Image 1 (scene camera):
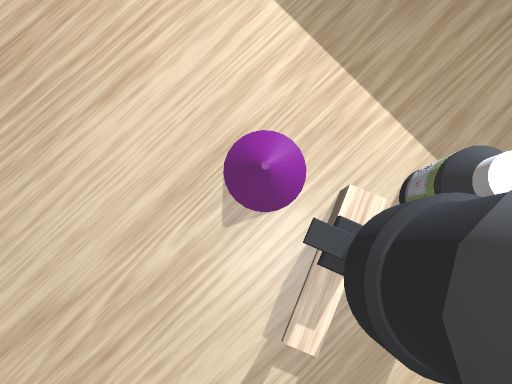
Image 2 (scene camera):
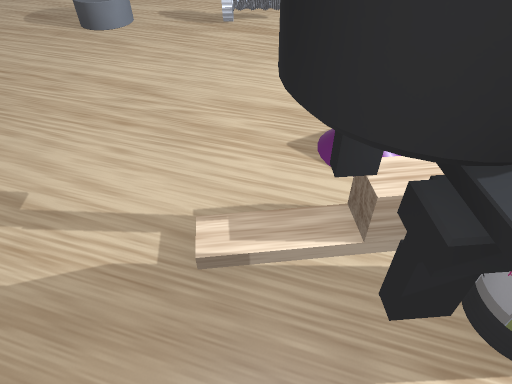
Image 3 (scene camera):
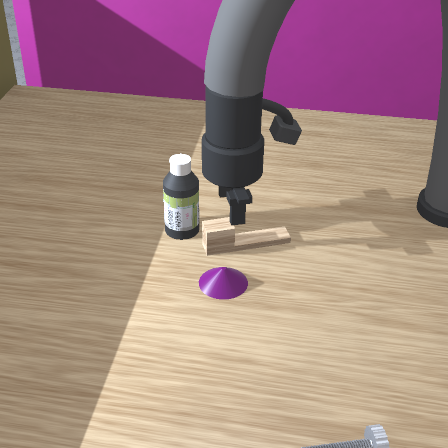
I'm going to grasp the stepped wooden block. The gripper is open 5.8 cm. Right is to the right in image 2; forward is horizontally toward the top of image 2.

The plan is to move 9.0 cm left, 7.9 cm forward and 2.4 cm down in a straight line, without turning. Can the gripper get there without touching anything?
Yes
